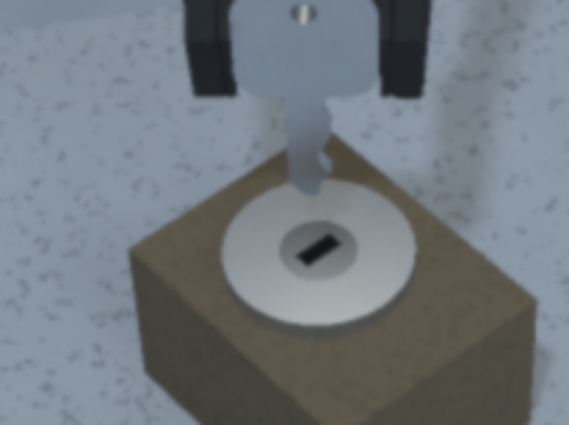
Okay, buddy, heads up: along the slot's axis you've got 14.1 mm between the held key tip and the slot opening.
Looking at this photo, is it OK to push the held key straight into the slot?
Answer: No. Twist the held key 42.4° counterclockwise, as seen from its top. Move the held key 1 mm right and 1 mm towards the camera. Then guide it straight in.
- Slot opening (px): (318, 250)
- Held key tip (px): (312, 188)
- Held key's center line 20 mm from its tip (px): (308, 101)
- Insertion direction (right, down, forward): [0.05, 0.63, 0.78]
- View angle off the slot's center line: 41.3°
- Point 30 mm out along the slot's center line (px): (312, 123)
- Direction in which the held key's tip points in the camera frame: [0.04, 0.63, 0.78]
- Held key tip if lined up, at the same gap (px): (316, 192)
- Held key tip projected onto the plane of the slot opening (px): (314, 246)
